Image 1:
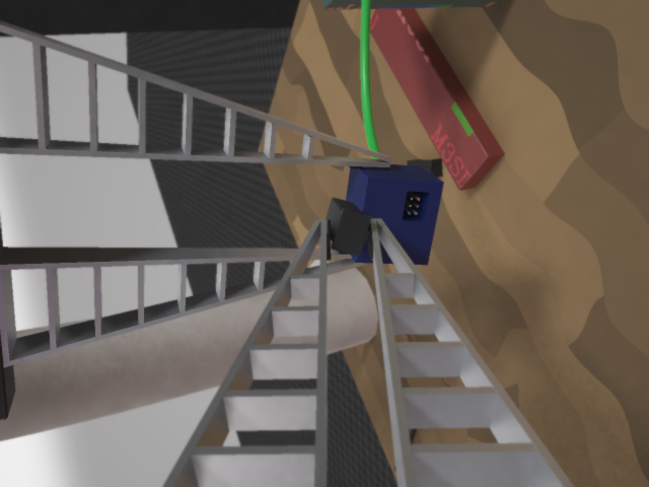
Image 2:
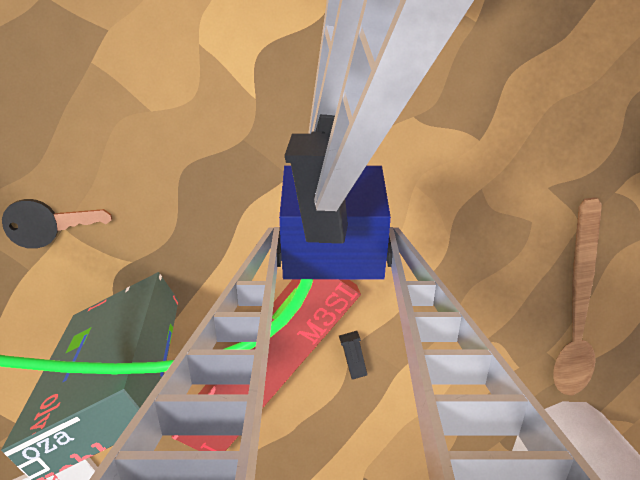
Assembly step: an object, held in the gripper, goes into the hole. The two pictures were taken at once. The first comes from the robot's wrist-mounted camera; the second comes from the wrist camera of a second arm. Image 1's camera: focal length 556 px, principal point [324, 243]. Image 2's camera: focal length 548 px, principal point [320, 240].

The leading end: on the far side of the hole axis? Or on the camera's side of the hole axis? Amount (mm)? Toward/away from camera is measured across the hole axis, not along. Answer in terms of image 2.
Camera's side, 25.6 mm

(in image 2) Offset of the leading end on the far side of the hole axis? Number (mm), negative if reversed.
-25.6

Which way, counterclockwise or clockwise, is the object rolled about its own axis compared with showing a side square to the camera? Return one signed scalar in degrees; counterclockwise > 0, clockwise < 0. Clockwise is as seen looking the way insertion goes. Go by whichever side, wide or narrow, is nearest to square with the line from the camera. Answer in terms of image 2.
-15

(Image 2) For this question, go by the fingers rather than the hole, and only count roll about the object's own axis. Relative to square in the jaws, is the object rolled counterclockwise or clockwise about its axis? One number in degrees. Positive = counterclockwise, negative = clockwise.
-17

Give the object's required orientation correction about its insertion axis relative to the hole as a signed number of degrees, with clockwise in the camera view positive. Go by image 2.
-10°

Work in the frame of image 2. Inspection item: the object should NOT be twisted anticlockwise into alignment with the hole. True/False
False

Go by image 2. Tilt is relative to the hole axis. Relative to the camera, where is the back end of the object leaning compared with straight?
Toward the camera

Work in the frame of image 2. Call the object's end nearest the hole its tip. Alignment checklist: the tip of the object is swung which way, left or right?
right

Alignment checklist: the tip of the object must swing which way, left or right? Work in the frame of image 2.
left
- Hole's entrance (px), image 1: [415, 206]
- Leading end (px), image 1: [338, 214]
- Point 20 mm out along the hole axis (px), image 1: [439, 226]
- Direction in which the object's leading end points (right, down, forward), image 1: [-0.10, -0.24, 0.97]
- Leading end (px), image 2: [327, 233]
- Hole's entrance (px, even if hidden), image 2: [312, 180]
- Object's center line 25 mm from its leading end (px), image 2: [314, 151]
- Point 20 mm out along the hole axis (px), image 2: [312, 116]
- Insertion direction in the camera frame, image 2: [0.00, 0.78, 0.63]
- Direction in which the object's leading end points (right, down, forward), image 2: [0.12, 0.70, 0.71]
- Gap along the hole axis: 1.0 mm
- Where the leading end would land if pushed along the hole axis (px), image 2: [327, 236]
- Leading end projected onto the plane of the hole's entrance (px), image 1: [338, 213]

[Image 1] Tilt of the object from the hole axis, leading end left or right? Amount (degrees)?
Right, 5°

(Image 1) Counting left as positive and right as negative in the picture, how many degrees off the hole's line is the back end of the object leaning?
5°

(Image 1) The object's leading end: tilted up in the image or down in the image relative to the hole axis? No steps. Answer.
Down

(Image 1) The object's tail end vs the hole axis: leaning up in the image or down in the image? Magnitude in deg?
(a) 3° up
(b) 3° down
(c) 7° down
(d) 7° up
d
